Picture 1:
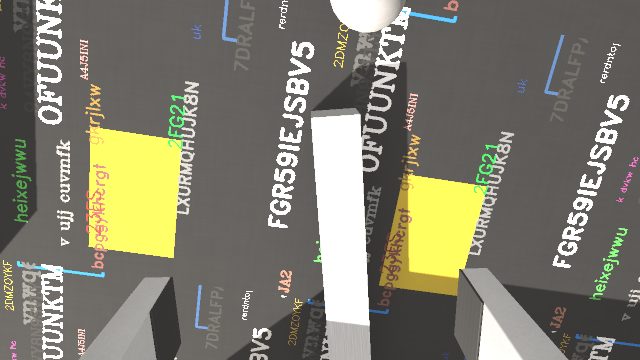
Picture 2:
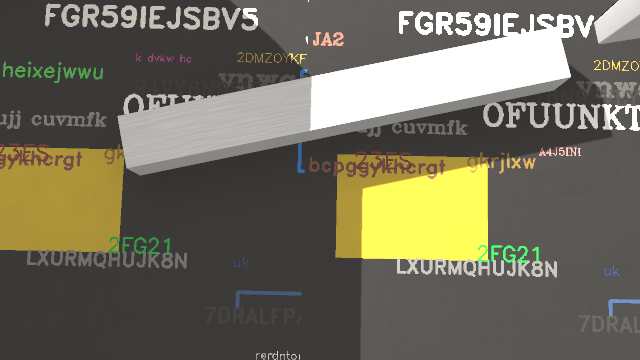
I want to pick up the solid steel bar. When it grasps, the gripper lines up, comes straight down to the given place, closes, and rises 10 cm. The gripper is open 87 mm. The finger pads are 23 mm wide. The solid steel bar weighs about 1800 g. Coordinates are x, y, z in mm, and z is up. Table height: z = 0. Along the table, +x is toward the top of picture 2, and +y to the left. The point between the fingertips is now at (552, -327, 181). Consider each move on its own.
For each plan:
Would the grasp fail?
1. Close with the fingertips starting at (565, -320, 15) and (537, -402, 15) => Yes
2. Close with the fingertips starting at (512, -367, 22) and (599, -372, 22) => Yes
